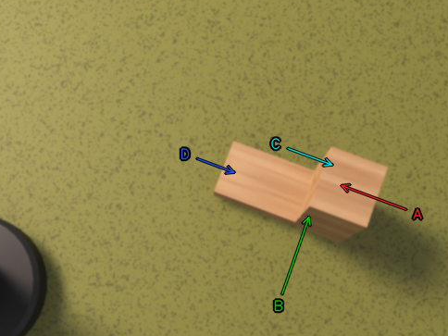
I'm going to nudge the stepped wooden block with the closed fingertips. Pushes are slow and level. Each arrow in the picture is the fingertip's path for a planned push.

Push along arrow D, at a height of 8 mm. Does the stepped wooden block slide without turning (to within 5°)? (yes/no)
yes
